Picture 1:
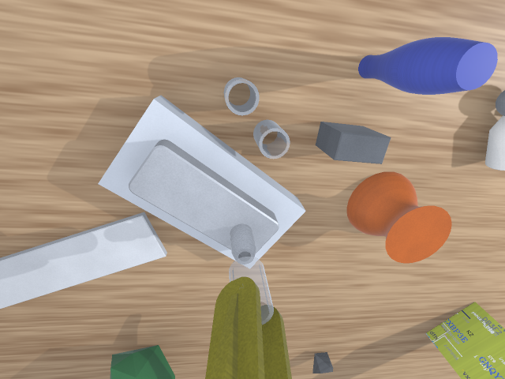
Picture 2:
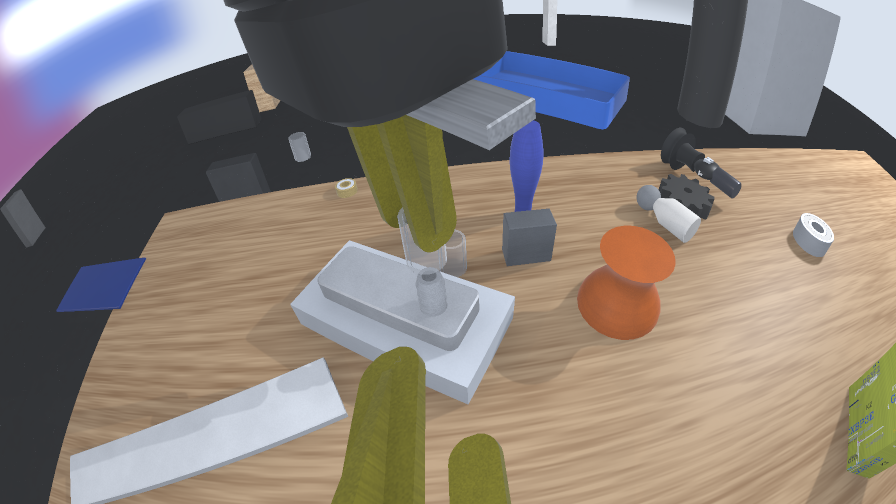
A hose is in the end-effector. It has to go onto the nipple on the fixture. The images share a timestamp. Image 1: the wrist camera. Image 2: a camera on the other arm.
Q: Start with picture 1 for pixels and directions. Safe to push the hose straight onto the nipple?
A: Yes. It's lined up and straight, so guide it straight on.
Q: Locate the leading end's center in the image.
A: (246, 270)
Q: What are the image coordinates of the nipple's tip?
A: (244, 256)
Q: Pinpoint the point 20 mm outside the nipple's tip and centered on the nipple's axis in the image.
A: (248, 284)
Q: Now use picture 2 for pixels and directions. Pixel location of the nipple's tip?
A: (429, 275)
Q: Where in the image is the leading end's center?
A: (426, 260)
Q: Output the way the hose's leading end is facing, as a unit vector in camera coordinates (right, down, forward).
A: [0.08, 0.72, 0.69]
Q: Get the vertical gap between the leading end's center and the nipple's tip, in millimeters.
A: 10.1
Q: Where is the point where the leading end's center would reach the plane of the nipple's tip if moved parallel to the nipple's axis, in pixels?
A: (428, 275)
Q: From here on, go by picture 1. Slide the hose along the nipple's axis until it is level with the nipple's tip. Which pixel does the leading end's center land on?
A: (244, 256)
